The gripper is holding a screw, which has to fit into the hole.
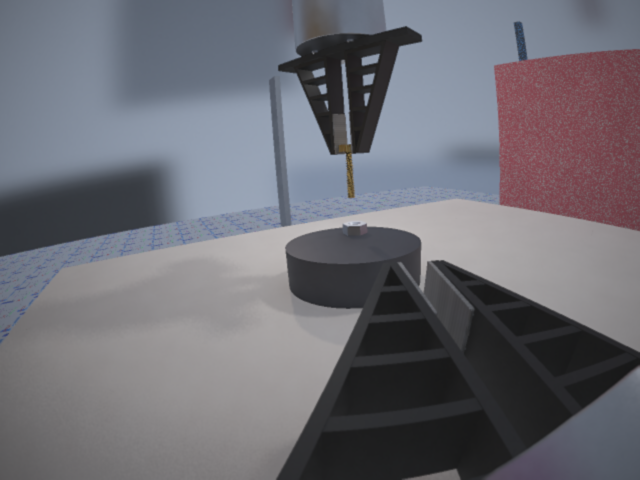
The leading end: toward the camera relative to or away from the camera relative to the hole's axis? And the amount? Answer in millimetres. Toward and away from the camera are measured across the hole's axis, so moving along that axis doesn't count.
Unclear from this view: somewhere between 7.0 mm toward and 9.0 mm away. A closer look or another angle would help.
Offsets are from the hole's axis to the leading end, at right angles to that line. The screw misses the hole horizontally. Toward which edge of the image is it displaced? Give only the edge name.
left
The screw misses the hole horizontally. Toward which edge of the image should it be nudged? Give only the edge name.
right
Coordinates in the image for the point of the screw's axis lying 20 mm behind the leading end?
(349,171)
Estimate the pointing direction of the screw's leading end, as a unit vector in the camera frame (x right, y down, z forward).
[0.07, 0.97, 0.25]
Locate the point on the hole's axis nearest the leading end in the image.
(353,197)
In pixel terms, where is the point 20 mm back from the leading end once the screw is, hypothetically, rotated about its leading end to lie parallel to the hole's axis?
(349,171)
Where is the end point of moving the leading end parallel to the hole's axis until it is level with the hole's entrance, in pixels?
(352,223)
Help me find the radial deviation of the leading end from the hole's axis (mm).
1.6 mm
